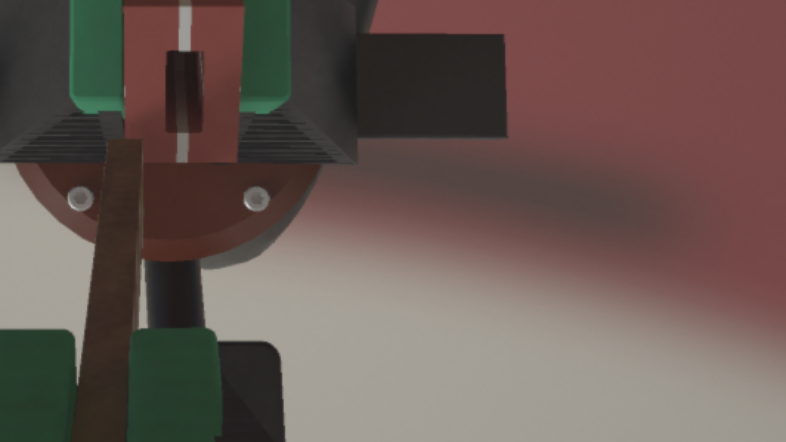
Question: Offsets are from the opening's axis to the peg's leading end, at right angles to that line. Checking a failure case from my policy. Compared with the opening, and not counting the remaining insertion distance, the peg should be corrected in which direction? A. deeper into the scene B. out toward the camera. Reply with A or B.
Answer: B

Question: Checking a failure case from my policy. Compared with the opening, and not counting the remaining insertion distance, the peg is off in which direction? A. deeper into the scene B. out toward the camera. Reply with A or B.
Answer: A

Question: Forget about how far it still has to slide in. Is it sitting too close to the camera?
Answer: No

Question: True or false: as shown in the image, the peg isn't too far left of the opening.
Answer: False

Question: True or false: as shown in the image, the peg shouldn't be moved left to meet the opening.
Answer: True

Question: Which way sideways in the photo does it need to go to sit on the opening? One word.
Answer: right

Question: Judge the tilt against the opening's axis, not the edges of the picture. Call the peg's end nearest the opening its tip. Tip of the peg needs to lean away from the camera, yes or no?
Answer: No
